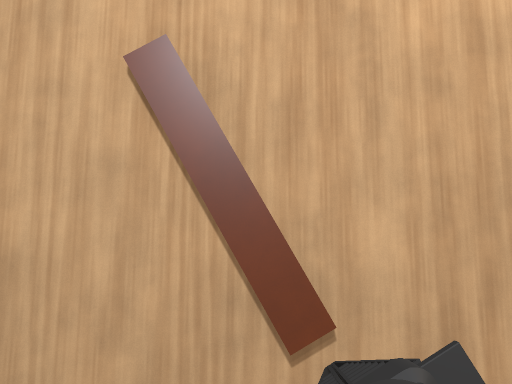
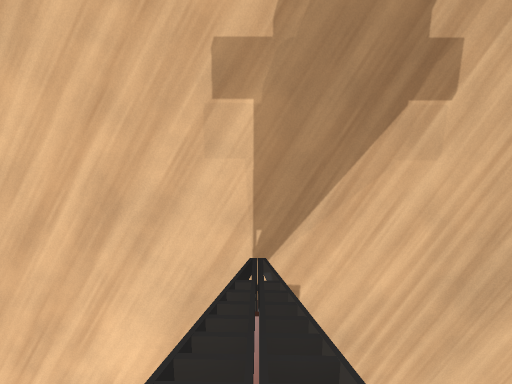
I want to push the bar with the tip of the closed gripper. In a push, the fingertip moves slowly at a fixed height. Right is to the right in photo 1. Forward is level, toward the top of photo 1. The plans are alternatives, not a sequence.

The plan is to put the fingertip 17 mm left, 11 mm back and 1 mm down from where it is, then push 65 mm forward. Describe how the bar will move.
It slides, and turns counterclockwise by about 5° (seen from above).

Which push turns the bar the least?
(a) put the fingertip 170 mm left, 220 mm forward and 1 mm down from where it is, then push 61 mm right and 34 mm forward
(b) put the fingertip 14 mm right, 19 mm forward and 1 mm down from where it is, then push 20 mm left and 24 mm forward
(b)

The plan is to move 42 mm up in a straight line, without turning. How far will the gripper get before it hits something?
All the way
